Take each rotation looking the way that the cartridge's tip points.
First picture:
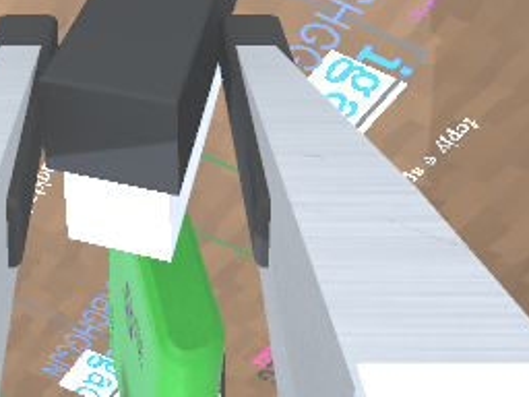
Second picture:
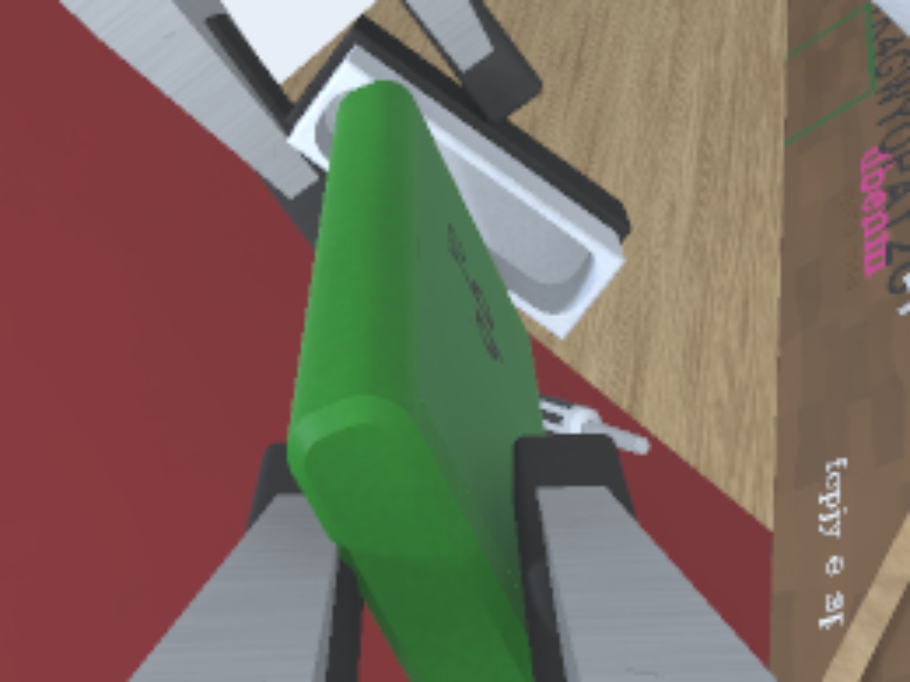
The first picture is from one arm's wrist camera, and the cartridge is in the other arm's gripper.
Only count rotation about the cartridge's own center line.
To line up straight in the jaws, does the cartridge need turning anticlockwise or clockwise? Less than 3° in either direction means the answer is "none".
Clockwise
